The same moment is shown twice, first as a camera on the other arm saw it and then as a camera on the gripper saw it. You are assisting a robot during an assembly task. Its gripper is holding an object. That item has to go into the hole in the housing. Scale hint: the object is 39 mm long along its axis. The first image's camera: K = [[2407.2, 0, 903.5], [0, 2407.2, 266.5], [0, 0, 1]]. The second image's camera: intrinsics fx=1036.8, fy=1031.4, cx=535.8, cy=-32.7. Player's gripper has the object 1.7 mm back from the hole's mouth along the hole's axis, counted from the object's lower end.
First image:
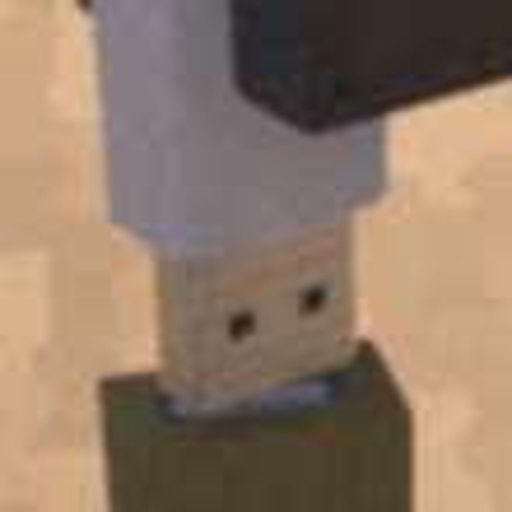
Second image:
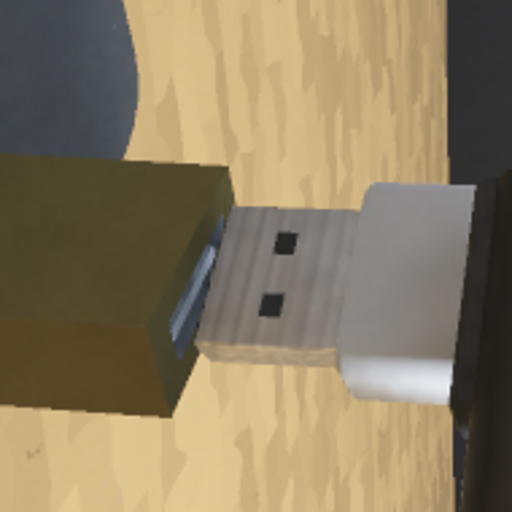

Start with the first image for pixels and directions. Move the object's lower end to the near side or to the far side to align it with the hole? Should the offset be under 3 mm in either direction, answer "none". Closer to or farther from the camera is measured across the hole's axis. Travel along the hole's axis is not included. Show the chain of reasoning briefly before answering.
The first image: tip at [261, 375], hole at [254, 393]
The second image: tip at [219, 281], hole at [201, 284]
Let g be the gap along the axis, d the offset away from the first image's camera, and s the offset to the right in the first image
s ≈ 0.5 mm
In the first image it looks 1.1 mm out along the axis: 0.87 g + 0.49 d = 1.1
In the second image it looks -0.3 mm across the axis (down is positive): 0.79 d + 0.61 s = -0.3
Solving: g = 1.7 mm, d = -0.8 mm
So: none
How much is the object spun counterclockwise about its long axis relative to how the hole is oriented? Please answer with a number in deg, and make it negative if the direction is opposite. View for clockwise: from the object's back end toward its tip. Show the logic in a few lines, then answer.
Across its tip, its midline runs from [179, 406] to [338, 346]
Matched to the hole, that would run from [165, 390] to [353, 361]
So it's rolled about 21° counterclockwise
So: 21
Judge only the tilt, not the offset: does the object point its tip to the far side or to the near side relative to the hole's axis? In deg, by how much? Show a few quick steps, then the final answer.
Tip at [261, 375]
10 mm back along its center line: [254, 238]
If it were straight, that would be at [253, 236]
The difference has a component of 2.0 px to the near side
At about 6.87 px/mm, that's 2.0 / 6.87 = 0.3 mm
Its back end leans asin(0.3 / 10) = 2° that way, so its tip points to the far side
So: Far side, 2 degrees
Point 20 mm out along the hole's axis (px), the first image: [239, 110]
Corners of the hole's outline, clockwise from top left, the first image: [150, 391], [339, 362], [357, 396], [164, 426]
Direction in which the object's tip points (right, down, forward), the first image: [-0.08, 0.88, 0.46]
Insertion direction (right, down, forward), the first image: [-0.07, 0.90, 0.44]
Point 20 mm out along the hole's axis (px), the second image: [435, 299]
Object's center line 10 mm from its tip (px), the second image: [336, 286]
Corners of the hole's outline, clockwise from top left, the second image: [222, 212], [230, 251], [179, 363], [168, 322]
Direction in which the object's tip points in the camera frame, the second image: [-1.00, -0.01, 0.08]
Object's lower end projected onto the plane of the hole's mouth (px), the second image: [198, 280]
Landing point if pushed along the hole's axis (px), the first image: [262, 399]
